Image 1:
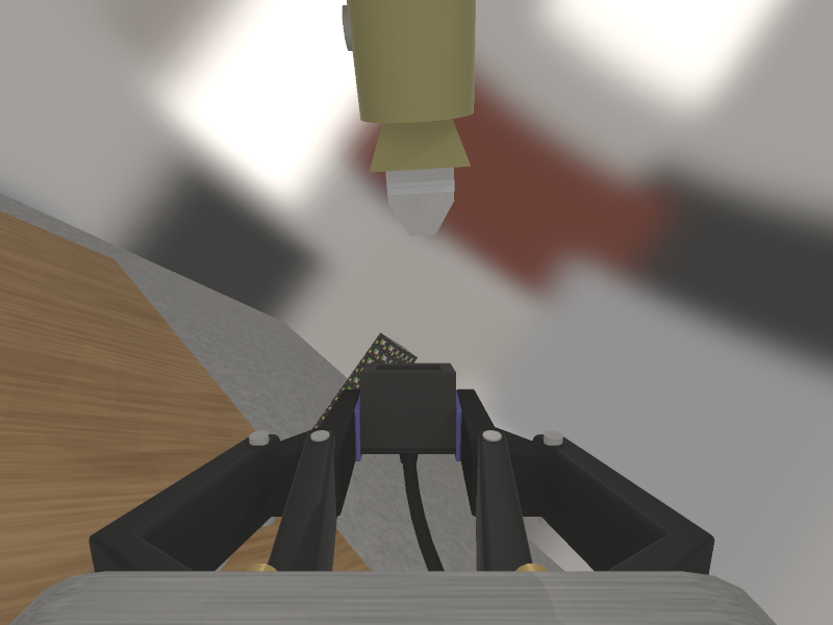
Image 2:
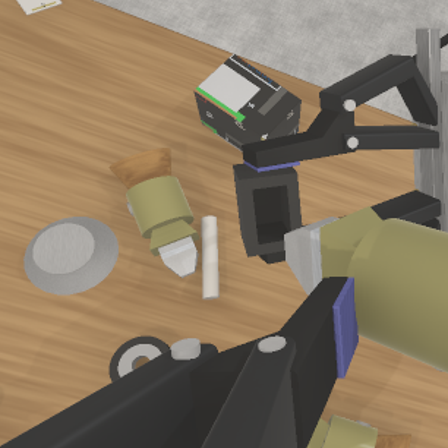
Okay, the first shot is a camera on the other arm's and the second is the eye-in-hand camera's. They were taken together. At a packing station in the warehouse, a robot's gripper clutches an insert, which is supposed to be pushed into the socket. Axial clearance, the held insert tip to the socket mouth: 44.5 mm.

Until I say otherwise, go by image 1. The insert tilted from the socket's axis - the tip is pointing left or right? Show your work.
Tip at [422, 232]
50 mm back along its center line: [413, 52]
If it were straight, that would be at [422, 80]
The difference has a component of 9.4 px left
At about 3.37 px/mm, that's 9.4 / 3.37 = 2.8 mm
Its back end leans asin(2.8 / 50) = 3° that way, so its tip points right
Answer: right
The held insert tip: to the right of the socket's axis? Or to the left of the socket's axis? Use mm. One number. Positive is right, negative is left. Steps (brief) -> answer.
Tip at [422, 232], socket at [408, 367]
Gap along the axis ≈ 44.5 mm
Pushed straight in, it lands at [422, 367]
Its miss has a component of 13.9 px right
Scale that way ≈ 3.02 px/mm
Offset = 13.9 / 3.02 = 4.6 mm
Answer: 4.6
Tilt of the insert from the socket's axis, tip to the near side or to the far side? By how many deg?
far side, 32 degrees
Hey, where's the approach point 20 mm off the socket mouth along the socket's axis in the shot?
[408, 306]
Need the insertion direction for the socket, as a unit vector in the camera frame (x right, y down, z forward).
[0.00, 1.00, 0.01]
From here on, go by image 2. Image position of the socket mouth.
[272, 214]
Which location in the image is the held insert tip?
[291, 245]
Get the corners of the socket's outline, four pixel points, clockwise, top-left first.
[252, 189], [286, 185], [292, 239], [258, 244]
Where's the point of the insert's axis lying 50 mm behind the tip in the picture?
[429, 293]
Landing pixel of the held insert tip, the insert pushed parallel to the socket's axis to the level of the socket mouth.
[269, 203]
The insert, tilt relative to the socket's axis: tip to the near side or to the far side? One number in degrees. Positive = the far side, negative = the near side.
-14
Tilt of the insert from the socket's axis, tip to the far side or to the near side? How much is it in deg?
near side, 14 degrees
